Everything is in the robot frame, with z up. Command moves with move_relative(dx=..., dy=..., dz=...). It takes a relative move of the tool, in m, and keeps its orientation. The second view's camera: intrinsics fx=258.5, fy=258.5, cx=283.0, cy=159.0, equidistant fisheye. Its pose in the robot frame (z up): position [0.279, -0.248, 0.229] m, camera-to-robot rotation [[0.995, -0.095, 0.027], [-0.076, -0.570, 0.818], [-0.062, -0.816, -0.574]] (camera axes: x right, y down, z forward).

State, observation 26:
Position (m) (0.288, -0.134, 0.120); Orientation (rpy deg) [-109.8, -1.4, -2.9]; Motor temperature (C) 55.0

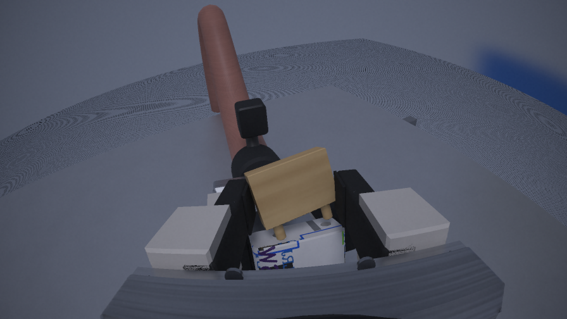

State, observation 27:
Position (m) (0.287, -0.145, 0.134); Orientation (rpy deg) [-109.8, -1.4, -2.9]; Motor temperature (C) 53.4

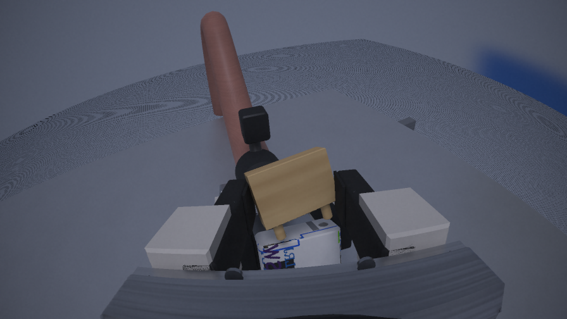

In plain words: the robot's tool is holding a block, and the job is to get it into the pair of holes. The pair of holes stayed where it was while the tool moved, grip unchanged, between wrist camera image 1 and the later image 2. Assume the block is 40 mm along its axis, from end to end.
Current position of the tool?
(0.287, -0.145, 0.134)
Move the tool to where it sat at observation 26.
move_relative(dx=0.001, dy=0.011, dz=-0.014)
